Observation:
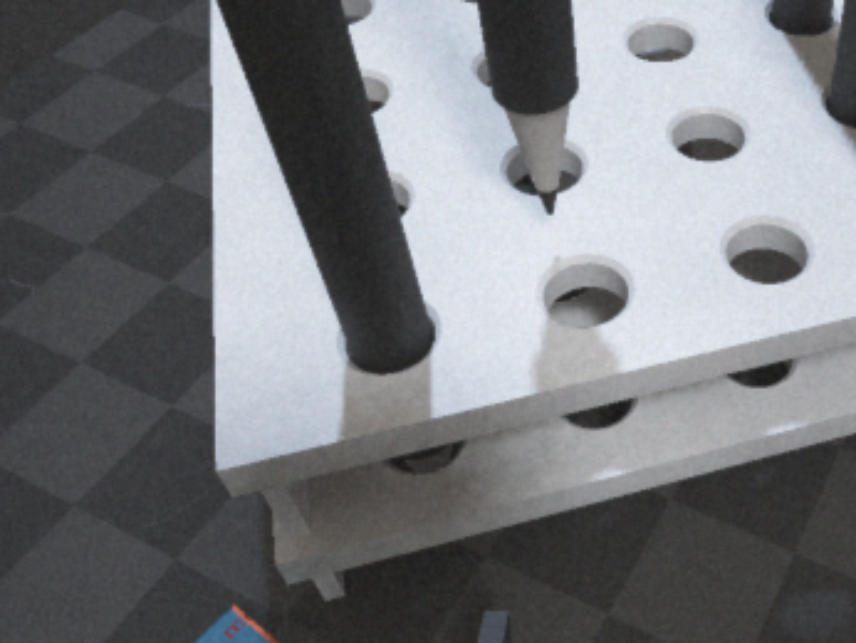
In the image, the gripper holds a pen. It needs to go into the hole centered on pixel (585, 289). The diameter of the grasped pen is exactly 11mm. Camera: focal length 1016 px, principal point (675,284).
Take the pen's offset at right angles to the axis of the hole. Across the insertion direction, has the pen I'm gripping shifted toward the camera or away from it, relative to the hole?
It has shifted away from the camera.
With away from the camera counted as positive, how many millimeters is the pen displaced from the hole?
11 mm
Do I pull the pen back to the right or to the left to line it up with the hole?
right
